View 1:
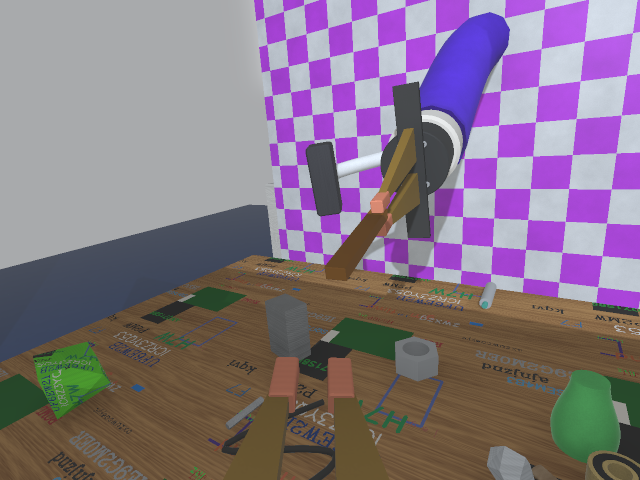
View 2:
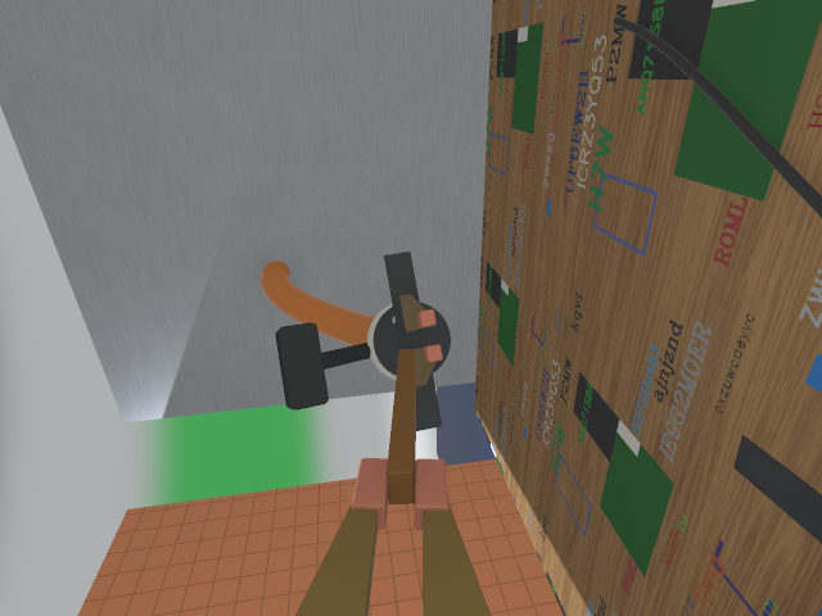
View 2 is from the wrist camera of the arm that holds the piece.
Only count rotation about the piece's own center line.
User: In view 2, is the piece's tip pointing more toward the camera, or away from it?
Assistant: Away
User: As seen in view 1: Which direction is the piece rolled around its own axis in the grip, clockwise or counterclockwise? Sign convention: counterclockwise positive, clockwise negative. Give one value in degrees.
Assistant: -3
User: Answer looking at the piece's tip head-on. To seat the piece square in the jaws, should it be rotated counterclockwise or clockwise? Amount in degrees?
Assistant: 3° counterclockwise
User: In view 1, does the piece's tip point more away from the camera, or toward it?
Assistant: Toward
